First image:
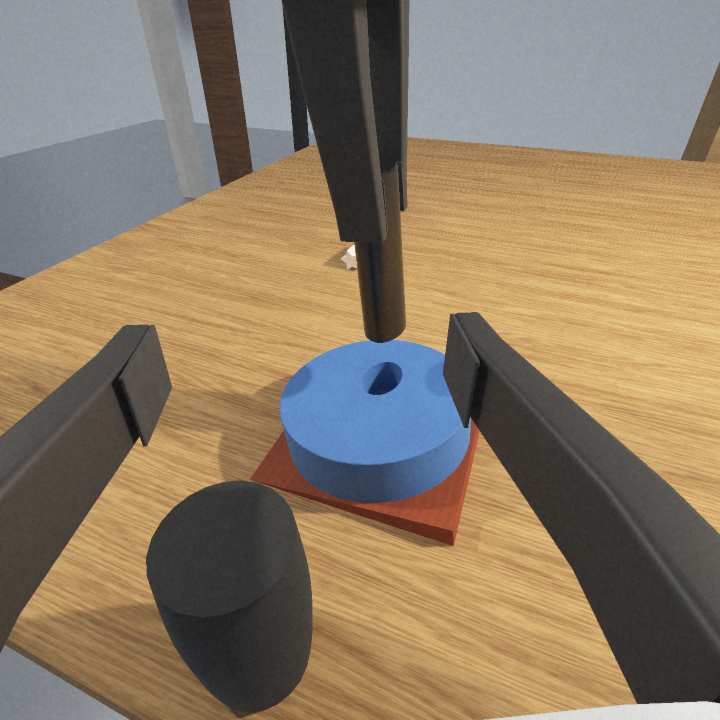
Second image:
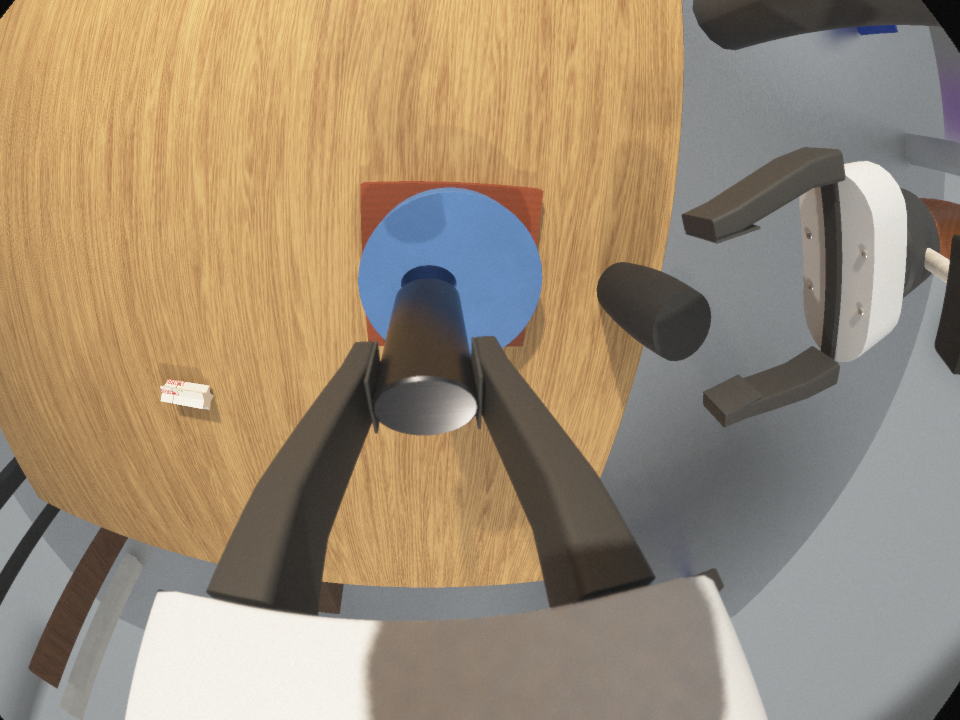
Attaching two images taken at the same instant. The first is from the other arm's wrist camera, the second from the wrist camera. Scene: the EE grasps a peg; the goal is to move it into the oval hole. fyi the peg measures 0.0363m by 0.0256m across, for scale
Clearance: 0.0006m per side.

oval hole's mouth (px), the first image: (382, 377)
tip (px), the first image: (385, 328)
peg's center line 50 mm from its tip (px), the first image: (379, 253)
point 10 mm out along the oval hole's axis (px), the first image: (381, 366)
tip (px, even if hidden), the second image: (427, 299)
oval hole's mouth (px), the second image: (428, 284)
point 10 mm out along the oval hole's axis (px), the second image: (428, 289)
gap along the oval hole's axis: 41 mm
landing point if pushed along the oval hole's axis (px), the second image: (428, 276)
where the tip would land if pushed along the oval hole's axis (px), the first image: (389, 378)
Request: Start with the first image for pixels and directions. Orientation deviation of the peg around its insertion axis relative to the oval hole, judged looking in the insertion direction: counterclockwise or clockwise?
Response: counterclockwise
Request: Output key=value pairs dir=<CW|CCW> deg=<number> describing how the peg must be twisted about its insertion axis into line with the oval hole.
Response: dir=CW deg=3
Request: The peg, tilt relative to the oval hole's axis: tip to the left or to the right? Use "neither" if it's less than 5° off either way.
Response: neither
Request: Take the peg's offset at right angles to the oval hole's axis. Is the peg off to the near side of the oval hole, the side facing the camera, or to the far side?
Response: near
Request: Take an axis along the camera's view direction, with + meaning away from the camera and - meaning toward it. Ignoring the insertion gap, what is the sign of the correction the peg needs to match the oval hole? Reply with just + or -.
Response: +
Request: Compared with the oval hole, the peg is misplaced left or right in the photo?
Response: Right
